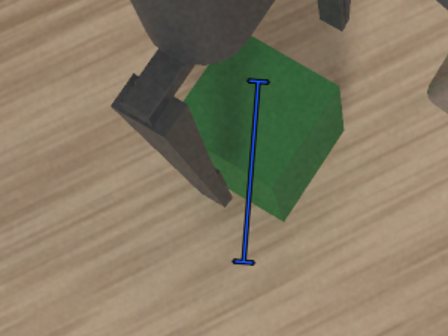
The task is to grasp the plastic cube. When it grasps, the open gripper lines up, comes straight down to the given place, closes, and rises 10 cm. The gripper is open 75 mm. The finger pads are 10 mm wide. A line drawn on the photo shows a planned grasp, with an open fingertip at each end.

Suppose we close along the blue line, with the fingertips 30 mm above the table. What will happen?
A finger hits the plastic cube on the way in.
